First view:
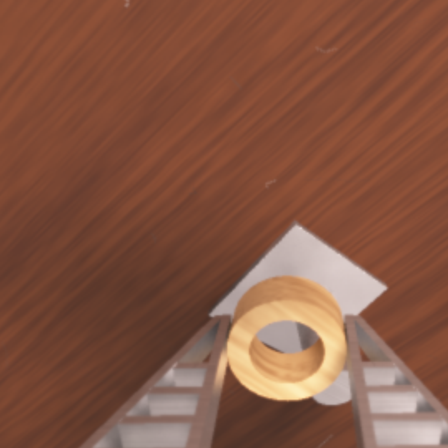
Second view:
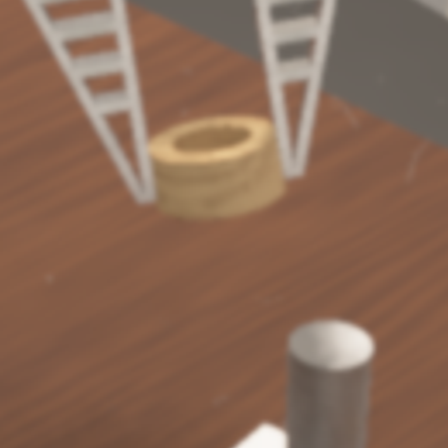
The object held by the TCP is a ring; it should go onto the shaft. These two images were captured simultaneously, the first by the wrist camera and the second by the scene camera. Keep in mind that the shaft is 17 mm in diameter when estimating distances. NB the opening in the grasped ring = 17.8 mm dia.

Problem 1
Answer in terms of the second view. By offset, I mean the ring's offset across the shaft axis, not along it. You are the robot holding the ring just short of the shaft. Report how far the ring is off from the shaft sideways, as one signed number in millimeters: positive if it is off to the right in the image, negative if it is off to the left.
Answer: -24 mm
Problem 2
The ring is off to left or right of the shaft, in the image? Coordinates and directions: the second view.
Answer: Left
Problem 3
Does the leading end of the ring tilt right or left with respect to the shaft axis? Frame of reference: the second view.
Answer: right
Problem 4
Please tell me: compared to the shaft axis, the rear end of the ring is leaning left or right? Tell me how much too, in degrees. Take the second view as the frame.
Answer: 11° left
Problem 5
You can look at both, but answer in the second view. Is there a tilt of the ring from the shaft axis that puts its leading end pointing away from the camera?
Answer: no
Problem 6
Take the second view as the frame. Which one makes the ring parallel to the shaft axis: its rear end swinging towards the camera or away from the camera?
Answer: towards
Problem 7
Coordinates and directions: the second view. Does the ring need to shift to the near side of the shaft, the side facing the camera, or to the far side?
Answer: near
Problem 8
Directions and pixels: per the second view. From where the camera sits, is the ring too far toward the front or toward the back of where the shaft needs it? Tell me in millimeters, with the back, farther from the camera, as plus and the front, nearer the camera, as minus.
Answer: +38 mm
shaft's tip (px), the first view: (337, 388)
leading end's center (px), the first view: (288, 324)
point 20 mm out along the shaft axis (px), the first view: (351, 439)
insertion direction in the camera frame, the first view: [-0.20, -0.67, 0.72]
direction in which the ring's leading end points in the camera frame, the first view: [-0.05, -0.50, 0.87]
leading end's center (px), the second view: (221, 196)
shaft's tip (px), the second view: (330, 344)
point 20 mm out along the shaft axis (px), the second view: (334, 262)
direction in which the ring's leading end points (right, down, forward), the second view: [0.18, 0.96, 0.21]
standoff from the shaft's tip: 11 mm
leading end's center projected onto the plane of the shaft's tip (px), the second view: (219, 239)
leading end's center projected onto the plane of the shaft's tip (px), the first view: (282, 296)
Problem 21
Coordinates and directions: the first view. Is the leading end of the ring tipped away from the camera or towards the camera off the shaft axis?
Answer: away
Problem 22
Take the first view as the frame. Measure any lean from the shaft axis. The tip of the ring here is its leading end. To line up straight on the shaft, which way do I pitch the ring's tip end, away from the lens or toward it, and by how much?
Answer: Toward the lens, 14°
